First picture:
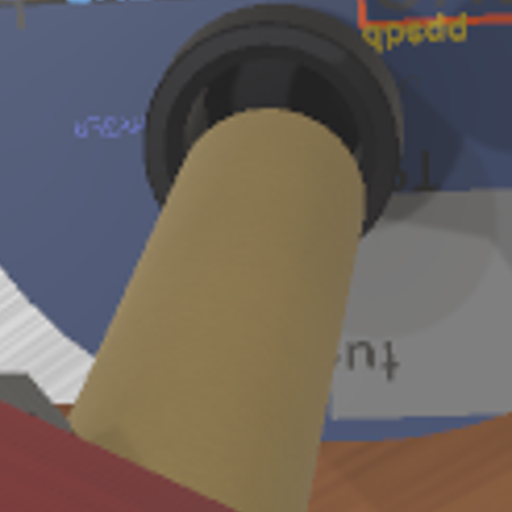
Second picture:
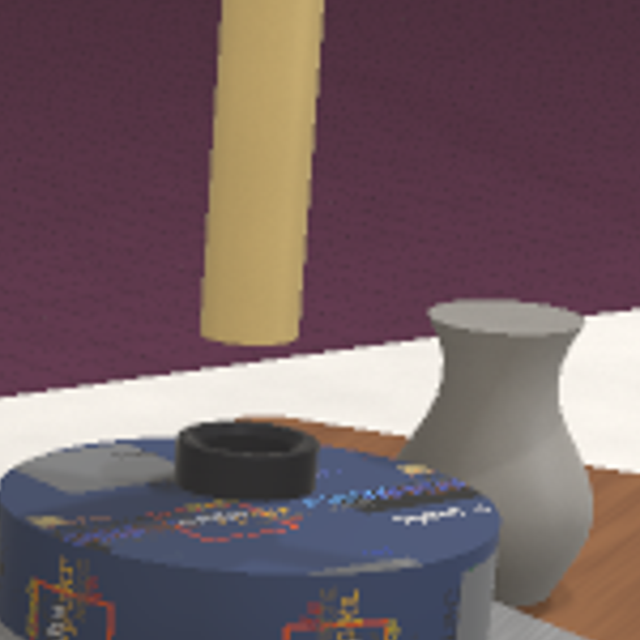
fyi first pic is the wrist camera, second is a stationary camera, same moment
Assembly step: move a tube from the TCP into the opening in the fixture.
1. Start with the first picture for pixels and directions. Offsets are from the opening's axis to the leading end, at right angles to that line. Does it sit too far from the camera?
No.

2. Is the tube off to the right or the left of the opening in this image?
The right
